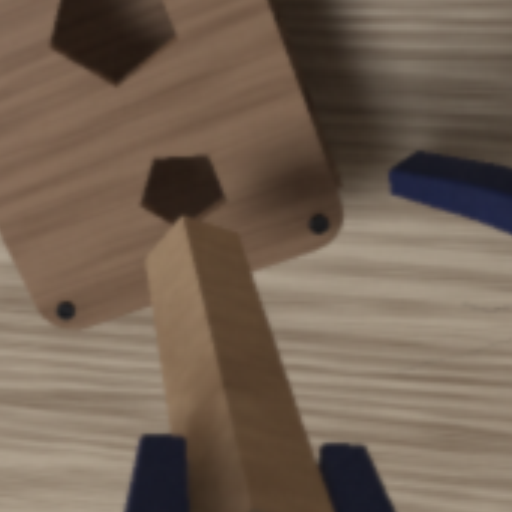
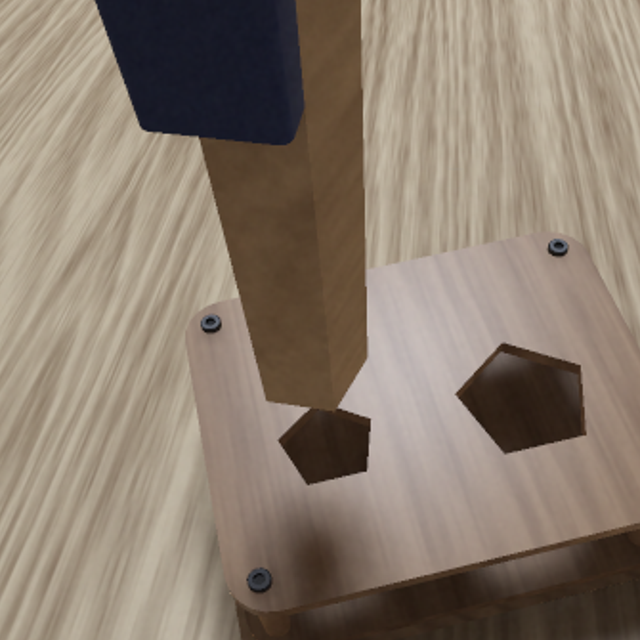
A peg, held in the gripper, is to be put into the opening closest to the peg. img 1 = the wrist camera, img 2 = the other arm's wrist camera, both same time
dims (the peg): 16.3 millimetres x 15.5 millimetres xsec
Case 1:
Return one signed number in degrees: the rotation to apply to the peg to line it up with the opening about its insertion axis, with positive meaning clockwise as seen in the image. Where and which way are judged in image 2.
-24
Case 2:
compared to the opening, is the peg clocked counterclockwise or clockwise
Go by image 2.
clockwise
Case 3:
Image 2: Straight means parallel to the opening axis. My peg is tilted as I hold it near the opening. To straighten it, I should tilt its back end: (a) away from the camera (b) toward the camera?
a
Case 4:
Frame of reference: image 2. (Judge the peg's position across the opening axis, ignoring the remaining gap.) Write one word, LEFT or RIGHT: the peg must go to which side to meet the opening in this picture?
RIGHT
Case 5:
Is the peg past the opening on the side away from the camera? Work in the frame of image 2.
No
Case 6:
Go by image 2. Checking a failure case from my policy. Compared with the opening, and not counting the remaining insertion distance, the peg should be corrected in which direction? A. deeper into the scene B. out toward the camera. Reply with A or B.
A
